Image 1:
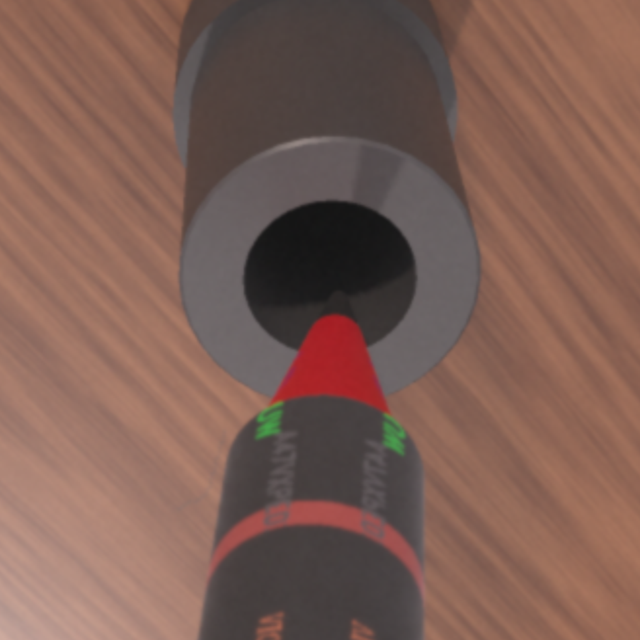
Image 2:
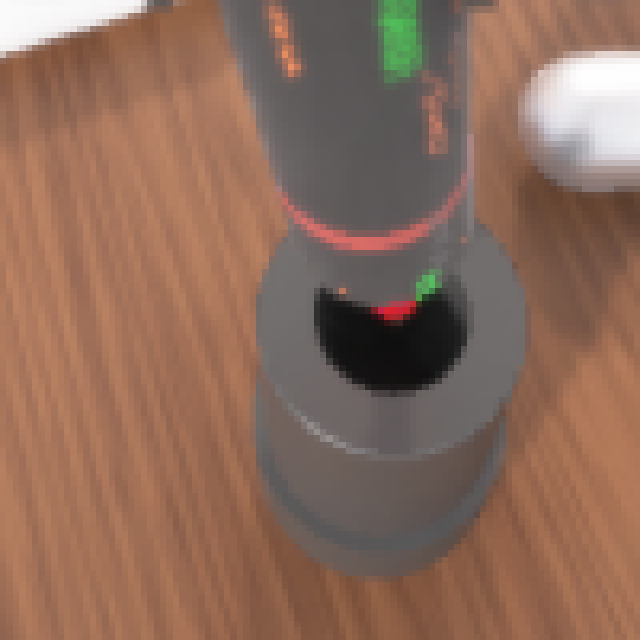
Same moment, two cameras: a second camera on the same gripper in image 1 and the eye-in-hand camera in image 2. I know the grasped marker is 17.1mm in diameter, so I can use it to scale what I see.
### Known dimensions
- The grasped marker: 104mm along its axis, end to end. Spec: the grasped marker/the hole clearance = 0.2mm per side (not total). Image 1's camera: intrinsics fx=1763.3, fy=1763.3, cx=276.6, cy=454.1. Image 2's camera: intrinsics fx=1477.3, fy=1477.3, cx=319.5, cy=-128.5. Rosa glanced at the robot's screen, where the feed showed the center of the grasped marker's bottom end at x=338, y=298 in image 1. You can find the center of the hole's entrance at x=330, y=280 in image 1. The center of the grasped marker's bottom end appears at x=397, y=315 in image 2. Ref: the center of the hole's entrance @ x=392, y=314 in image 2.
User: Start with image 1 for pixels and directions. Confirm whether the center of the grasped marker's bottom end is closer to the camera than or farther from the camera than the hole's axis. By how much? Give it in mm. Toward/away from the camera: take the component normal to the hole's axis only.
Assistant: Farther, 1 mm
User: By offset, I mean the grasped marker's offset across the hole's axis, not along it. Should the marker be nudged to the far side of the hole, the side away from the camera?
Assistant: No
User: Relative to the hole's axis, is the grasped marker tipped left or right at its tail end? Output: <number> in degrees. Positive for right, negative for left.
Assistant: -5
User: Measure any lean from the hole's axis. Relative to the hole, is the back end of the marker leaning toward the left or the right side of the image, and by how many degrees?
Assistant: Toward the left side, 5 degrees
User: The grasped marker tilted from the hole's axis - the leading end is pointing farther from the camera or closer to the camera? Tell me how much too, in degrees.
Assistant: Closer, 2°
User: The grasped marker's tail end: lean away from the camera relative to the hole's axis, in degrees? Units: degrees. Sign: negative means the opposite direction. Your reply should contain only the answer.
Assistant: 2
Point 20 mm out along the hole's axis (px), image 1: x=339, y=380
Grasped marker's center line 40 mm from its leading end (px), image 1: x=319, y=545
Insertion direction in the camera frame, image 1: [-0.02, -0.54, 0.84]
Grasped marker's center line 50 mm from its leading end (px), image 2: x=367, y=129
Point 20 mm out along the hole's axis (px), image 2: x=400, y=251
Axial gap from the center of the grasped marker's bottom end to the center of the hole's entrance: 3 mm
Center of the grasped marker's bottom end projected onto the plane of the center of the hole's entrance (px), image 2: x=396, y=322
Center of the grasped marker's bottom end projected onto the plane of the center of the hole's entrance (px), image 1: x=337, y=286
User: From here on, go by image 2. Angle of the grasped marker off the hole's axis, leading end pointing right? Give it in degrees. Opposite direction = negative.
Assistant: 5
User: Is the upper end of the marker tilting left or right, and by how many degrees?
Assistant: Left, 5 degrees
